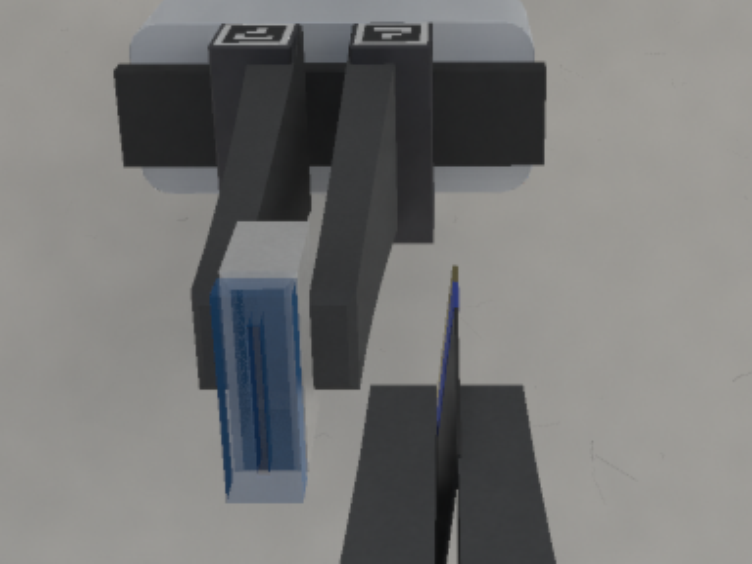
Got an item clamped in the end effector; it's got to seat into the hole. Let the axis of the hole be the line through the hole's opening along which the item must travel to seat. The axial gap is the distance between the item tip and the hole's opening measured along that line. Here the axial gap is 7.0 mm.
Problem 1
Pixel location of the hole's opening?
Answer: (257, 403)
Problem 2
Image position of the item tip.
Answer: (445, 345)
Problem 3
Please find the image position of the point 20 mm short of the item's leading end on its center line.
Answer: (445, 444)
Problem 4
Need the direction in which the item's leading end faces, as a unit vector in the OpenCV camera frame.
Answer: [0.01, -0.34, 0.94]
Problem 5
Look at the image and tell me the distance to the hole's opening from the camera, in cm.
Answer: 16.6 cm
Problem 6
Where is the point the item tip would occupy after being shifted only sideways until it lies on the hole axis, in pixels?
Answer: (249, 435)
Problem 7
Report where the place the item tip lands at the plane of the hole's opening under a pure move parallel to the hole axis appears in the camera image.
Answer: (445, 316)
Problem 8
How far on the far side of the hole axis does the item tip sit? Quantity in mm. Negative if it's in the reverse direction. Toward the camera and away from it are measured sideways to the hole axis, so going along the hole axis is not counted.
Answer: -16.8
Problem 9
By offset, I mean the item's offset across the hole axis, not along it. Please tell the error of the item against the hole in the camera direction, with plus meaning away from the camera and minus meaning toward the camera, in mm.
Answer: -16.8 mm
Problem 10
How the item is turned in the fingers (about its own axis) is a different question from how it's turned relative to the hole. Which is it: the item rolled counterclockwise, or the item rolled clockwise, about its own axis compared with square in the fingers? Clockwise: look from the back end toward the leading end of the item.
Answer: clockwise
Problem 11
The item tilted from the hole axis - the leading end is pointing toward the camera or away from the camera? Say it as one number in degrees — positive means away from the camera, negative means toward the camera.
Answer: 0
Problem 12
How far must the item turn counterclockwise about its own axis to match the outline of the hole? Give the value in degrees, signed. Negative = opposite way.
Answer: +6
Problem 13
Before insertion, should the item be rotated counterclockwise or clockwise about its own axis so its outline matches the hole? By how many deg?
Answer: counterclockwise, 6°
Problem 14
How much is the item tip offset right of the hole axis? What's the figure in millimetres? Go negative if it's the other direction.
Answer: +23.1
